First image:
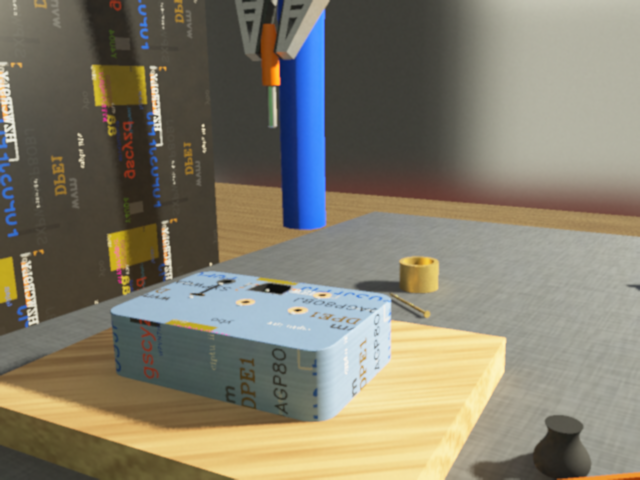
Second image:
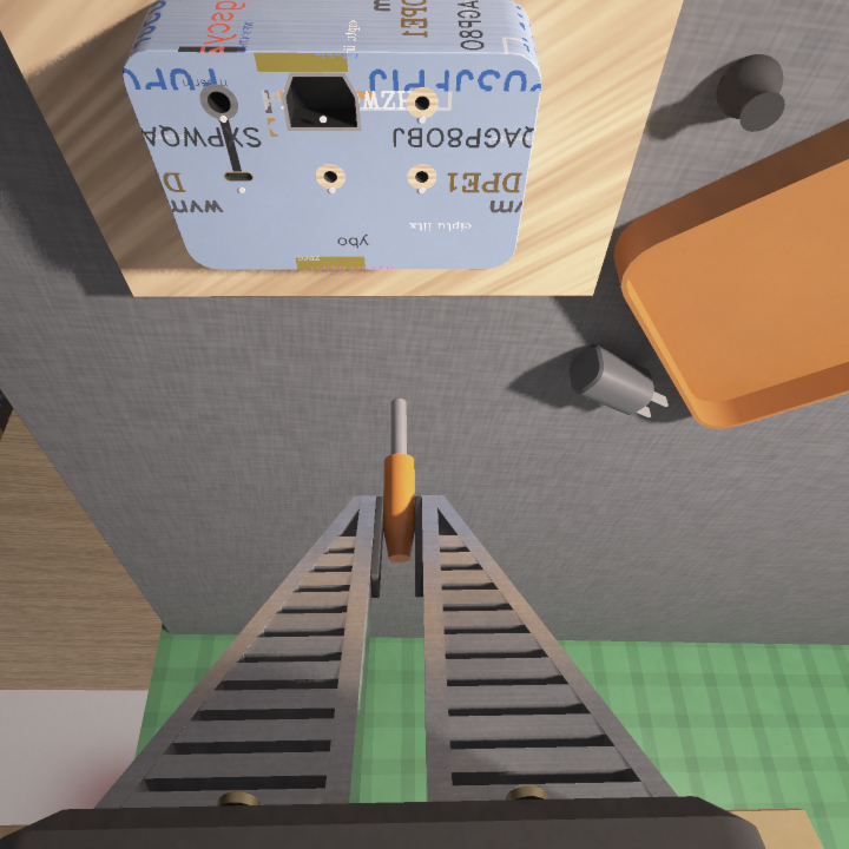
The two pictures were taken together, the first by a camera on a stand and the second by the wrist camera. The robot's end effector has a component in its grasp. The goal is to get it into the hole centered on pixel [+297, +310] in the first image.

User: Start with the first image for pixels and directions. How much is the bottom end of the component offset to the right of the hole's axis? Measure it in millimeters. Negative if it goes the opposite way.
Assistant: -8.9

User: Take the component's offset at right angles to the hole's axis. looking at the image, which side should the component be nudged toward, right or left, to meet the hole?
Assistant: right

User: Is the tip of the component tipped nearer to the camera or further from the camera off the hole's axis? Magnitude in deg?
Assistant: Further, 1 degree

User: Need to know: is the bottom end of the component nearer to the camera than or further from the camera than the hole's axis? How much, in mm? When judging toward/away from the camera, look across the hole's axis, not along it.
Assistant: Nearer, 1.1 mm

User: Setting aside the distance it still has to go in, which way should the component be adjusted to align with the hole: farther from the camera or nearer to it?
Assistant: Farther

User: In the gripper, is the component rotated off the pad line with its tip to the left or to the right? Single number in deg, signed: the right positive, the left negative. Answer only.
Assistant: -1
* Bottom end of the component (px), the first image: [272, 127]
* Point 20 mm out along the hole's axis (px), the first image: [296, 269]
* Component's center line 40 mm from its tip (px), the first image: [269, 32]
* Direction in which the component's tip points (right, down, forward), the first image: [0.01, 0.97, 0.23]
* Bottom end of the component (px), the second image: [398, 400]
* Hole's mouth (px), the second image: [421, 176]
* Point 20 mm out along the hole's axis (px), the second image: [422, 217]
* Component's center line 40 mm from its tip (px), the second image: [399, 545]
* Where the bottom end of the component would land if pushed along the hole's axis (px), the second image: [400, 191]
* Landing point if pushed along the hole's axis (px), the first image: [278, 311]
